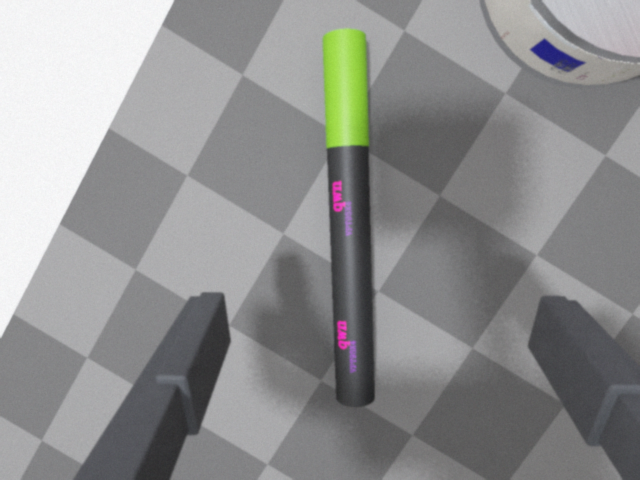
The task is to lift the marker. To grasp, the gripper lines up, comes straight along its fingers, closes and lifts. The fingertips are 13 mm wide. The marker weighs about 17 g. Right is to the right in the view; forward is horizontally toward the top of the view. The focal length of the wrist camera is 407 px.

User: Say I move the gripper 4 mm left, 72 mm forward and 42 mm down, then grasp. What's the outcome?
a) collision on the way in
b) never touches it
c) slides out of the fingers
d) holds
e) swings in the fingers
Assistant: b
